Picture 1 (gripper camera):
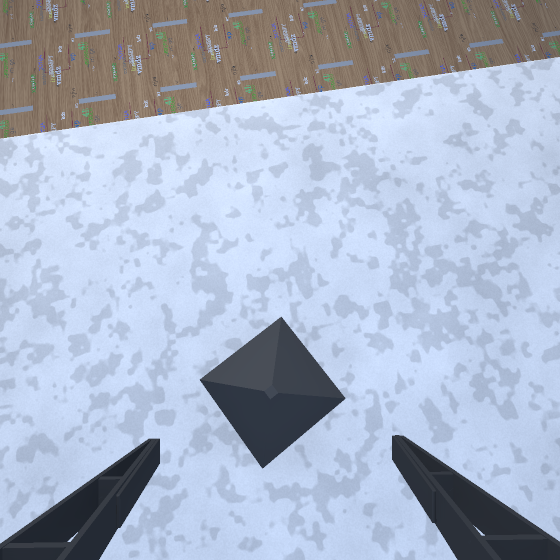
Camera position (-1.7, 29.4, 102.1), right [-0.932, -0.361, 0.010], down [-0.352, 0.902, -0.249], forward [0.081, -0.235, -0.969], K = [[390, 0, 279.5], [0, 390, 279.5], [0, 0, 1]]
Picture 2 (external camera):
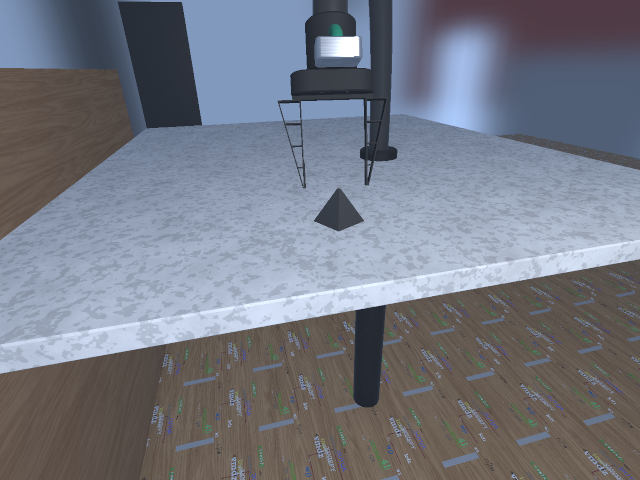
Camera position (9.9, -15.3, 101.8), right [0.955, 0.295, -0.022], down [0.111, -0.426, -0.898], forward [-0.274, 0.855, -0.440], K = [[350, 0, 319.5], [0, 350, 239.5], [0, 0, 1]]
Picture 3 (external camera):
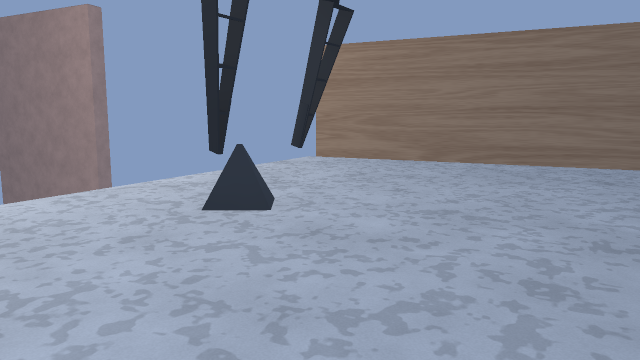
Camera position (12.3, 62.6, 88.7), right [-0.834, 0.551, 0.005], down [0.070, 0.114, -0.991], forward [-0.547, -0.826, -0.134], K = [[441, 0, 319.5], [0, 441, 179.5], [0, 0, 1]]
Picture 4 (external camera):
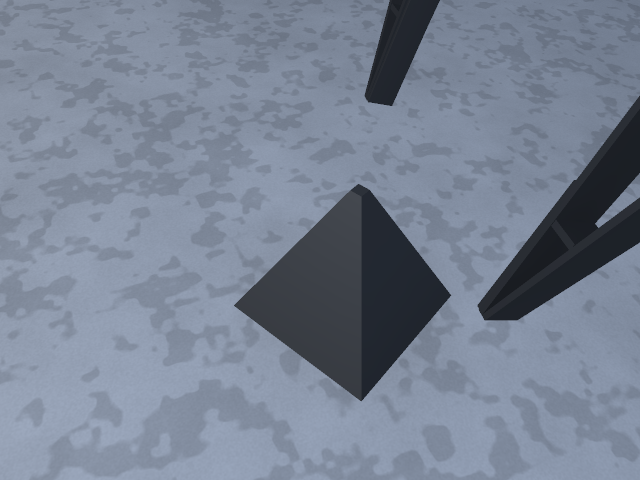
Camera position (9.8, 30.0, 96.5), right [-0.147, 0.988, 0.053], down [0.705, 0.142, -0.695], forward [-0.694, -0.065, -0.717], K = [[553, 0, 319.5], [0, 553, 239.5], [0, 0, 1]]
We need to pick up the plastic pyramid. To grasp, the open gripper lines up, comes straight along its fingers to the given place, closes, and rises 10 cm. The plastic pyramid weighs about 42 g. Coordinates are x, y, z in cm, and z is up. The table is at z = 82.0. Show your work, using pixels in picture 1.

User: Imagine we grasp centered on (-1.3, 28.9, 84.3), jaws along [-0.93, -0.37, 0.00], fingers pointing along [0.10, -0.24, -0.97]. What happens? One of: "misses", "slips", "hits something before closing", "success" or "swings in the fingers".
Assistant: Open fingertips: (175, 367) and (368, 365)
Their height above the table: 2.3 cm
Way in: clear.
The fingers overlap it by 2.7 cm from their tips.
They meet a corner or a slope.
That's too steep for friction to hold.
Answer: slips
